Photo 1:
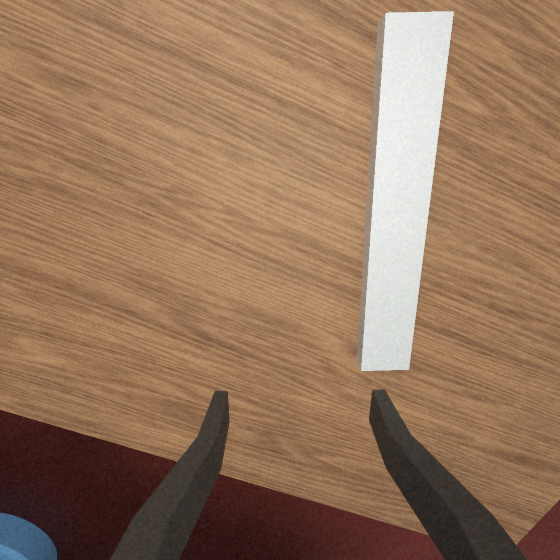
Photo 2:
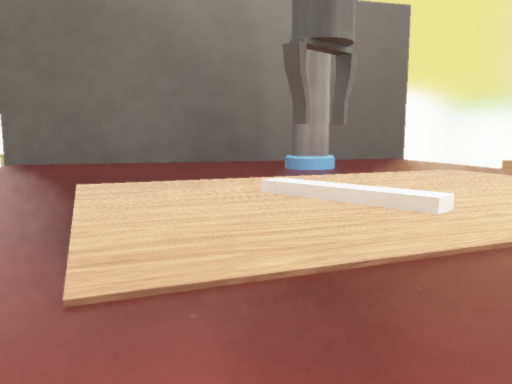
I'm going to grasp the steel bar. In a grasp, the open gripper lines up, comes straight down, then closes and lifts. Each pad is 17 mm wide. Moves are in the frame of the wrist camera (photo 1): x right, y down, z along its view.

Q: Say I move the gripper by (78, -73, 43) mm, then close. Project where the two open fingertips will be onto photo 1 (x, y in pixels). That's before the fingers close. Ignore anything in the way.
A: (379, 248) and (488, 248)

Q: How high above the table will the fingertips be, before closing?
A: 5 mm

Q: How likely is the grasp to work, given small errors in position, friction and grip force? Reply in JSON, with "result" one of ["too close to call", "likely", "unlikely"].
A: {"result": "unlikely"}

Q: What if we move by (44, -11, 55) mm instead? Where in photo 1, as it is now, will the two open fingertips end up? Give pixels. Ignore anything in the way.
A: (316, 353) and (420, 352)

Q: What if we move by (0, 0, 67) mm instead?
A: (244, 367) and (342, 367)

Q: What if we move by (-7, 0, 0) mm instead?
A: (212, 407) and (353, 405)

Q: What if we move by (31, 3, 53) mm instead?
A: (294, 378) and (399, 377)
